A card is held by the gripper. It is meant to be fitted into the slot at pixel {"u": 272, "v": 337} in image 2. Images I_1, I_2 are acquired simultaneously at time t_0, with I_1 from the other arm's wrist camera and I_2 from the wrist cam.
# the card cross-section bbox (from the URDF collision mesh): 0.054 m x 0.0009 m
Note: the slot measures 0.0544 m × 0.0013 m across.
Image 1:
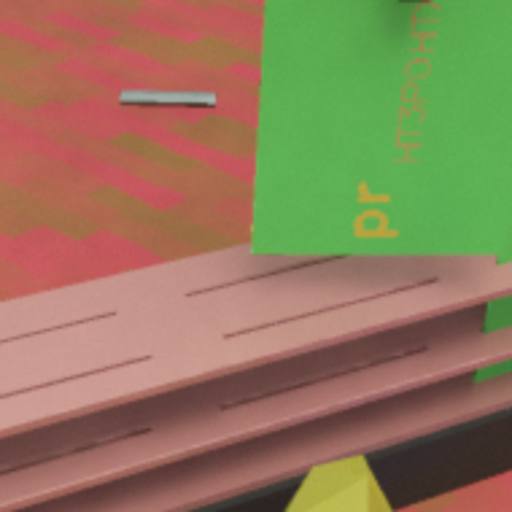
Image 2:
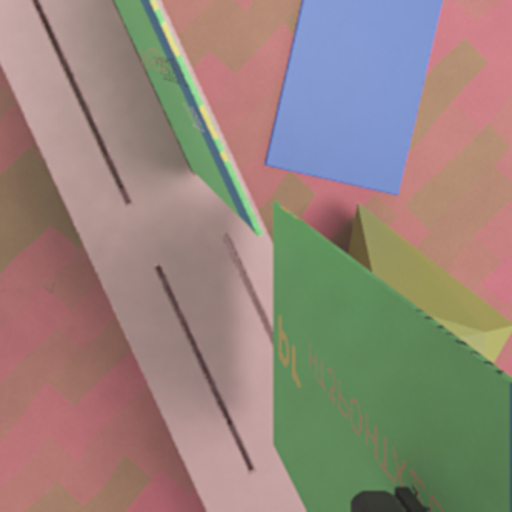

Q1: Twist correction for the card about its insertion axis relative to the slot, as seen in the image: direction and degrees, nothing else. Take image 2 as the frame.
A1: counterclockwise 25°

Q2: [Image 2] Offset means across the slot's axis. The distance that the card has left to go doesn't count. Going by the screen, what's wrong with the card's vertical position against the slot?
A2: It's high

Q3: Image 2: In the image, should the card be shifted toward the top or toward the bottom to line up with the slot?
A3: Toward the bottom

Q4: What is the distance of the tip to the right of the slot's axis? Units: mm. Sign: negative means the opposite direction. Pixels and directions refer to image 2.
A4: -3.1
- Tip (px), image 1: [377, 254]
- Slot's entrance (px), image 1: [334, 306]
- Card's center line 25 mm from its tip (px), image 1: [391, 145]
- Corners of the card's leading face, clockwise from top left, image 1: [257, 252], [495, 253], [496, 255], [257, 254]
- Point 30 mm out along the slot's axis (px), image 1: [347, 180]
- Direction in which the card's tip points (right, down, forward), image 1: [-0.02, 0.78, 0.62]
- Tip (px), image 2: [274, 322]
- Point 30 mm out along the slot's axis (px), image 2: [322, 409]
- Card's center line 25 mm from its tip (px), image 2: [318, 382]
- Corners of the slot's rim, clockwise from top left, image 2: [224, 240], [229, 237], [320, 435], [315, 437]
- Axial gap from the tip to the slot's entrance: 11.2 mm
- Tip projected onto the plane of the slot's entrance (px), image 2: [259, 302]
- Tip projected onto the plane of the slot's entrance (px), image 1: [371, 298]
